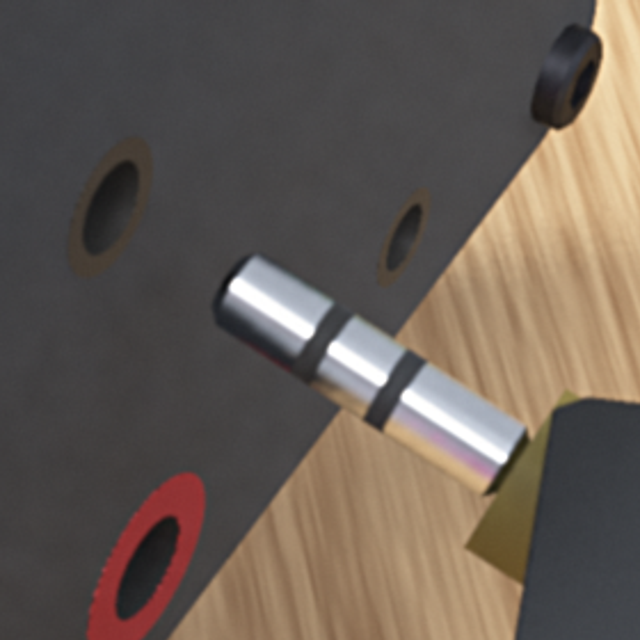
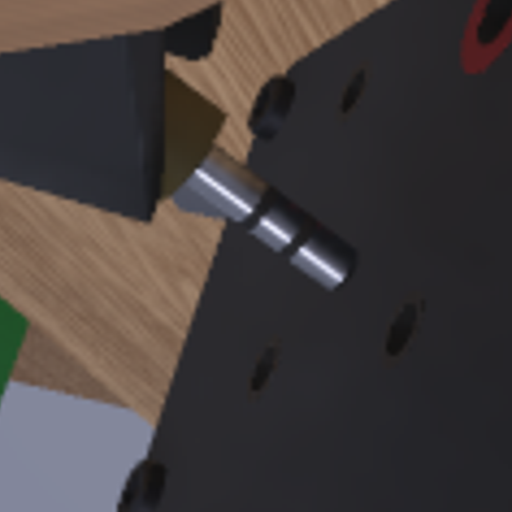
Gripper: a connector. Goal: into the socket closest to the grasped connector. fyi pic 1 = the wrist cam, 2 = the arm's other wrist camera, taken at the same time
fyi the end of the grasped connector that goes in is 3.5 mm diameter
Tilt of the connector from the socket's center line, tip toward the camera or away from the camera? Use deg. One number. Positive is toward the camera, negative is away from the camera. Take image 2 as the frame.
4.7
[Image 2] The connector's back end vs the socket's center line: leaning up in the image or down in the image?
Up
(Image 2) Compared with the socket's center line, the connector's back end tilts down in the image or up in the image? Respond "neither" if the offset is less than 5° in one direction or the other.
Up
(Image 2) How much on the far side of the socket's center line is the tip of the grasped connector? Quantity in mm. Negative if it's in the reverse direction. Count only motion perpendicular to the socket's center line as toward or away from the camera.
1.7
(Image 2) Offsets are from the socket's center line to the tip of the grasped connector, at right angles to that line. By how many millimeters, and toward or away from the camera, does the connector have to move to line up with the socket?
1.7 mm toward the camera.
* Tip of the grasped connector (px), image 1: (227, 282)
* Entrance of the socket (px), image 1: (110, 207)
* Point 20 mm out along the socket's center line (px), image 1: (549, 415)
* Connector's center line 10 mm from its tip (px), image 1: (432, 415)
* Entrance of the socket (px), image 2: (402, 329)
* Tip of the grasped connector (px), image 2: (347, 273)
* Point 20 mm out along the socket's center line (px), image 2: (152, 221)
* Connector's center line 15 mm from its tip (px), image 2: (181, 148)
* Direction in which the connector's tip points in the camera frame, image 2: [0.78, 0.58, 0.22]
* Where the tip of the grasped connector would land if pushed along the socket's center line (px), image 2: (405, 299)
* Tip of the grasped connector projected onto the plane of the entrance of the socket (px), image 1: (128, 235)
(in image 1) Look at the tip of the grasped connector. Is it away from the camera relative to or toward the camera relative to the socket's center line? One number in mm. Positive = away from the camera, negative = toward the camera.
2.6
